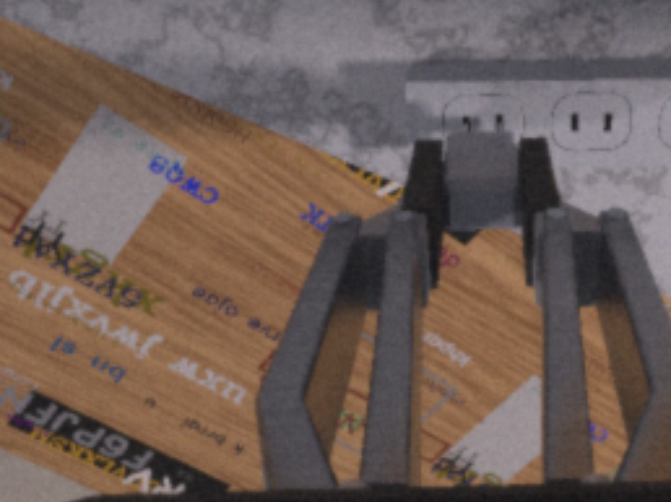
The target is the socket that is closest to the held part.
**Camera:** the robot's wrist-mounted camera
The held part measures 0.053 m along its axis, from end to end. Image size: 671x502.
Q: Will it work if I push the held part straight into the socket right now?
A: Yes. It's lined up and straight, so guide it straight in.

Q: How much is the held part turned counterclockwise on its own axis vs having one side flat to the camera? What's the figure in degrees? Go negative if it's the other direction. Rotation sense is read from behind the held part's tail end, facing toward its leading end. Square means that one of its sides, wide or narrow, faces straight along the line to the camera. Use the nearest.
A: 2

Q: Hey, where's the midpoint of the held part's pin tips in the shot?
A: [483, 131]

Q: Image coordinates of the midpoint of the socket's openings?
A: [483, 124]

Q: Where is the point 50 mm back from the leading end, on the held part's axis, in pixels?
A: [481, 204]

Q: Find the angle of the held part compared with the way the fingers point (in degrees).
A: 1 degree

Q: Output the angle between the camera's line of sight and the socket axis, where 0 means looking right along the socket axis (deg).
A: 26 degrees

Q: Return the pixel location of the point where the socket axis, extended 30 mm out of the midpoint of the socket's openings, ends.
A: [482, 162]

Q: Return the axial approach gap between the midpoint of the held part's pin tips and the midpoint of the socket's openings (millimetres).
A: 6 mm

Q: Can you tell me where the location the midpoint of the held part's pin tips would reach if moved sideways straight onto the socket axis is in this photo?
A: [483, 130]

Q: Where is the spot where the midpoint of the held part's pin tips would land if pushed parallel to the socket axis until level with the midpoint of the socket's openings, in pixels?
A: [483, 124]

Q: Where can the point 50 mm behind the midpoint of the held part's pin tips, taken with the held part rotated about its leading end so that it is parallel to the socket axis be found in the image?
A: [482, 204]

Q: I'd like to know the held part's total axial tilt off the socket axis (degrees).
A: 0 degrees
